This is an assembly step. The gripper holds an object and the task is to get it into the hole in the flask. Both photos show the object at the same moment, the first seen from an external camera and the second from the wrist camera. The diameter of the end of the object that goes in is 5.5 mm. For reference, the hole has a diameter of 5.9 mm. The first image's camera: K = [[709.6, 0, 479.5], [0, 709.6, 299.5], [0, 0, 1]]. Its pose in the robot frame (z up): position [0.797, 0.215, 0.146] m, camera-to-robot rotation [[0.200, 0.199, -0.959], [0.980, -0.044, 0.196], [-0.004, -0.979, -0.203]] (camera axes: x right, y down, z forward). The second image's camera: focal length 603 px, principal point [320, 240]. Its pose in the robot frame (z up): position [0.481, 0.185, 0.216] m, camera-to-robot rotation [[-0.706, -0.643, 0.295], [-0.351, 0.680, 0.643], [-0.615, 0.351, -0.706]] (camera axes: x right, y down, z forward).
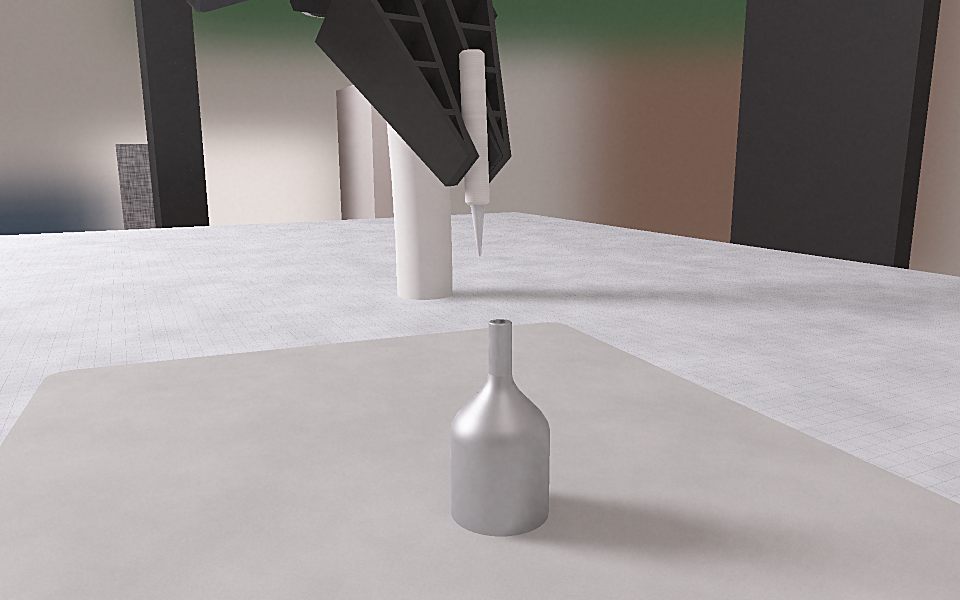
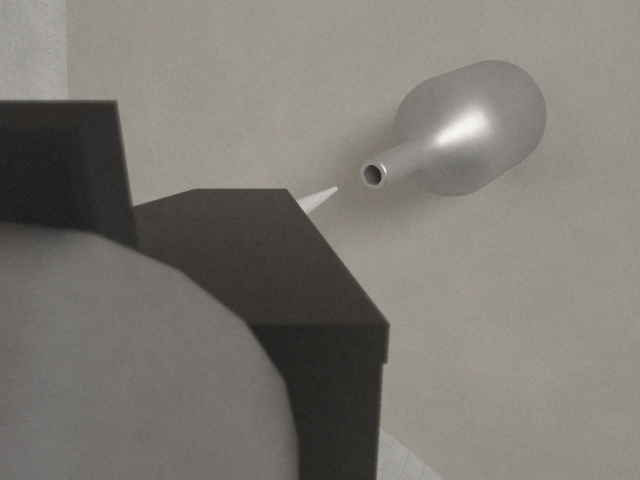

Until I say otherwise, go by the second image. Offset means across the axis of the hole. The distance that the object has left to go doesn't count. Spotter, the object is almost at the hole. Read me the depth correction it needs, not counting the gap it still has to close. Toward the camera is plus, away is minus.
-8 mm
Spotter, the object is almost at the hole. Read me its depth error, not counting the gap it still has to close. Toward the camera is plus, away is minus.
+8 mm
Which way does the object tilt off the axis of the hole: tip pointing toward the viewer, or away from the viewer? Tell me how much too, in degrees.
3° away
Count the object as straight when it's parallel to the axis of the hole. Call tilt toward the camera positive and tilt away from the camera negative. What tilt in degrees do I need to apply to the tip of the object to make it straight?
+3°
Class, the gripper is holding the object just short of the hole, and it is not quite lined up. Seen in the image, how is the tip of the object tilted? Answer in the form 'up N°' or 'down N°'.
up 2°
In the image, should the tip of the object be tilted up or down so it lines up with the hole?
down
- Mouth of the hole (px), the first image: [500, 321]
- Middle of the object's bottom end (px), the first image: [479, 256]
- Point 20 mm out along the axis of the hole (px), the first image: [500, 271]
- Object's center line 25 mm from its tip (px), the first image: [477, 191]
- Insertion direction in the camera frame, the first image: [0.00, 0.98, 0.20]
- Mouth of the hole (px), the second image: [372, 175]
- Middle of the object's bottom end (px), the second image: [335, 188]
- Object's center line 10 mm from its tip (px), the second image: [312, 202]
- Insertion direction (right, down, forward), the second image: [0.61, -0.35, 0.71]
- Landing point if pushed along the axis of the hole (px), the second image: [392, 161]
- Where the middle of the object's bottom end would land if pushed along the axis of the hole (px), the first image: [479, 320]
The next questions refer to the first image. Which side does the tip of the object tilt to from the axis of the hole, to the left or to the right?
Right
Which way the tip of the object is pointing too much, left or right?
It points too much to the right.
